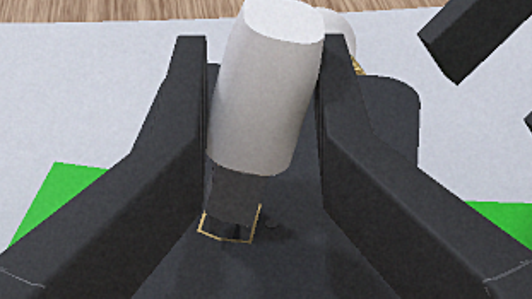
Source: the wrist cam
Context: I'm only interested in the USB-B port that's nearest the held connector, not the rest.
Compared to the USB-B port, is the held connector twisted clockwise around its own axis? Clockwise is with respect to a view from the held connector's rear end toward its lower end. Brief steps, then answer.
Across its lower end, its midline runs from [204, 202] to [252, 210]
Matched to the USB-B port, that would run from [205, 199] to [251, 213]
So it's rolled about 10° anticlockwise
=> no
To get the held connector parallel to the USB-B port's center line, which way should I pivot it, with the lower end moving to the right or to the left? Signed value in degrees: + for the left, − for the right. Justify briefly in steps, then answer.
Lower end at [228, 206]
30 mm back along its center line: [275, 45]
If it were straight, that would be at [222, 41]
The difference has a component of 53.4 px to the right
At about 7.33 px/mm, that's 53.4 / 7.33 = 7.3 mm
Its rear end leans asin(7.3 / 30) = 14° that way, so its lower end points to the left
=> -14
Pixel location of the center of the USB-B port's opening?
[228, 220]
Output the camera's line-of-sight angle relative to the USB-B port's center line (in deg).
48
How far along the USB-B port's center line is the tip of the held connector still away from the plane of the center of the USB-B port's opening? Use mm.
2.8 mm
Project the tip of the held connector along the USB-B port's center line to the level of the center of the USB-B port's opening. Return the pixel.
[229, 220]
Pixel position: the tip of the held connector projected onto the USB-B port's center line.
[228, 207]
